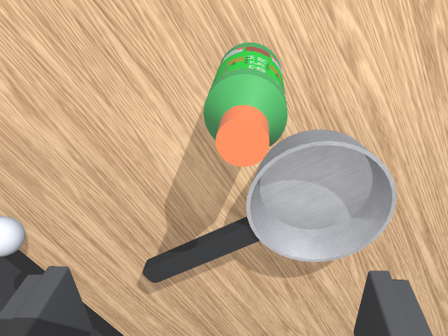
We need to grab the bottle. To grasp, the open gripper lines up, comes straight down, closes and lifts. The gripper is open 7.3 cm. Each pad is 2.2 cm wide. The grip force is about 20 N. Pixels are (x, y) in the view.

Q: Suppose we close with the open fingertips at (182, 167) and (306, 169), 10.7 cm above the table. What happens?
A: It slips out as the fingers close.
